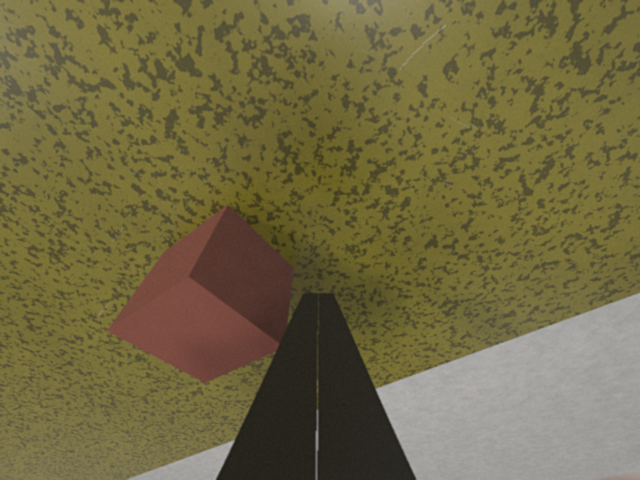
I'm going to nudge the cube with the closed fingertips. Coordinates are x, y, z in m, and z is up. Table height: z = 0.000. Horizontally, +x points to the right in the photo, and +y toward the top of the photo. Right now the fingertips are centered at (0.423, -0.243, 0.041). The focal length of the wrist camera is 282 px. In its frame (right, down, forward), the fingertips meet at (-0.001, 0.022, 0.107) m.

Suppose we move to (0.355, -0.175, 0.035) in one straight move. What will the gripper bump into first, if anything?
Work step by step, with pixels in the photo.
Path of the gripper's tip: (318, 297) to (48, 93)
Height above the table: 0.041 m to 0.035 m
Nothing is in the way.
Answer: Nothing
